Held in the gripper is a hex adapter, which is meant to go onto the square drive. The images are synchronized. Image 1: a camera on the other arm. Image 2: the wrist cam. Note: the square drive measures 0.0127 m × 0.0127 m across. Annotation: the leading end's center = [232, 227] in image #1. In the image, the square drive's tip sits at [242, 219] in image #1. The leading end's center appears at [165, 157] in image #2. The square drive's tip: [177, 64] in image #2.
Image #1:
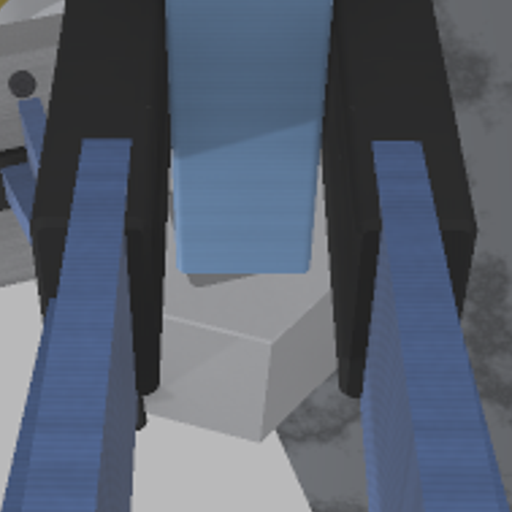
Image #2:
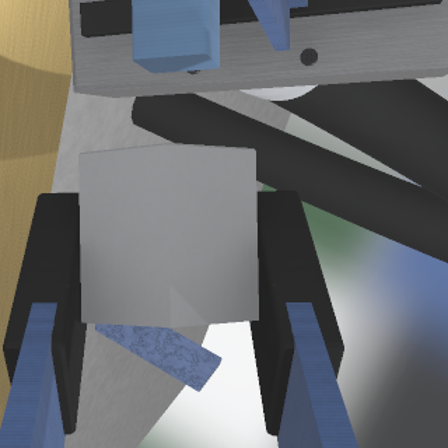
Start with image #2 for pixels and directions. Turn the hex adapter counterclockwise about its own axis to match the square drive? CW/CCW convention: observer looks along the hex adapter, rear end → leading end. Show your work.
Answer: Across its leading end, its midline runs from [84, 159] to [248, 155]
Matched to the square drive, that would run from [89, 162] to [248, 152]
So it's rolled about 16° clockwise
=> Yes

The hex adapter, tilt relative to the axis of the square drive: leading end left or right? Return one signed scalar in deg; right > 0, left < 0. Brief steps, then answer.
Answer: Leading end at [165, 157]
20 mm back along its center line: [168, 284]
If it were straight, that would be at [167, 283]
The difference has a component of 1.3 px right
At about 6.33 px/mm, that's 1.3 / 6.33 = 0.2 mm
Its rear end leans asin(0.2 / 20) = 1° that way, so its leading end points left
=> -1

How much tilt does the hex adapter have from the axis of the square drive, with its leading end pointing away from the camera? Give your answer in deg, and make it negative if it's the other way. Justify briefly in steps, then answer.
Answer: If it were straight, the hex adapter would be seen about 86° from end-on
It's seen about 82° from end-on
Its rear end leans 86 - 82 = 4° towards the camera, so its leading end points away from the camera
=> +4

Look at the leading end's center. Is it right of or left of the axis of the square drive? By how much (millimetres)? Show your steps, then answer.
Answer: Leading end at [165, 157], square drive at [177, 64]
Gap along the axis ≈ 16.6 mm
Pushed straight on, it lands at [164, 49]
Its miss has a component of 12.4 px left
Scale that way ≈ 6.12 px/mm
Offset = 12.4 / 6.12 = 2.0 mm
=> 2.0 mm left

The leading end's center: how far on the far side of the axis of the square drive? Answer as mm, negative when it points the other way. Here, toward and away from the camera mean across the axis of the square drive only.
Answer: -11.2

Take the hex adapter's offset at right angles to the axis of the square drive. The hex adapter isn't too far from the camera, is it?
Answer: No, it isn't.
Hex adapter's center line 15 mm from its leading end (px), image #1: [228, 294]
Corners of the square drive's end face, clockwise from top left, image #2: [131, 59], [206, 53], [220, 68], [152, 73]
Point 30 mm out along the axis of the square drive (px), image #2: [178, 238]
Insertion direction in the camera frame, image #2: [-0.01, -1.00, -0.06]
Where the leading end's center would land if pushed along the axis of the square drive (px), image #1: [233, 131]

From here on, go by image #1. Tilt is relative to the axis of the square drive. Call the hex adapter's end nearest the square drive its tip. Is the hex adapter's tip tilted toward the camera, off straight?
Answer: Yes.

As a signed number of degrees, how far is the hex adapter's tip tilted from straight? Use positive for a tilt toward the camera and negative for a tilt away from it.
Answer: +4°
